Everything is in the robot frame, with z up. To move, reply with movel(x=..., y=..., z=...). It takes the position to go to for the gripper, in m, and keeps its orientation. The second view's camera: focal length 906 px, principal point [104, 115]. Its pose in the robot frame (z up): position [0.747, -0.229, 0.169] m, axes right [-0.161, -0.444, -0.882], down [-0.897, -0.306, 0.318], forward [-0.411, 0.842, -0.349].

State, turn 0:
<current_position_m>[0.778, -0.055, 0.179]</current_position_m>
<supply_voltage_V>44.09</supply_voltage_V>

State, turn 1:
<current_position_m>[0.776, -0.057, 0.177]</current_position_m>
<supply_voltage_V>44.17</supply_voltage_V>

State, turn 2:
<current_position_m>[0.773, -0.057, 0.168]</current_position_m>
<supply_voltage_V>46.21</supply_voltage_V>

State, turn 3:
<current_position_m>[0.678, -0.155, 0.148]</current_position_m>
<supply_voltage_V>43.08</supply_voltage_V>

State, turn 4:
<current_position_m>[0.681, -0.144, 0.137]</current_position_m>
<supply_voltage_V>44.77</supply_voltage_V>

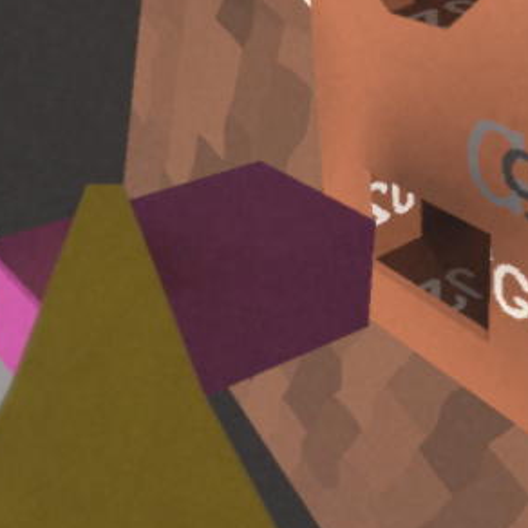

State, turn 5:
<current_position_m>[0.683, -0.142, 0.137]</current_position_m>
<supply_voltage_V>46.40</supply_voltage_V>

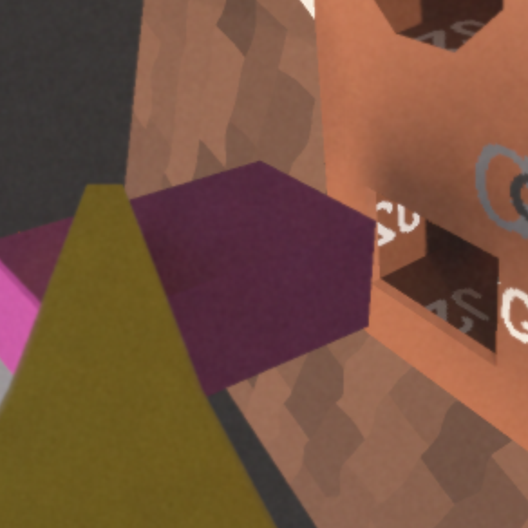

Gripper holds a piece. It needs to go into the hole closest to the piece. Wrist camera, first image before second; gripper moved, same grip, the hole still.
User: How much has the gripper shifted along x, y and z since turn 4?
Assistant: [0.002, 0.002, 0.000]
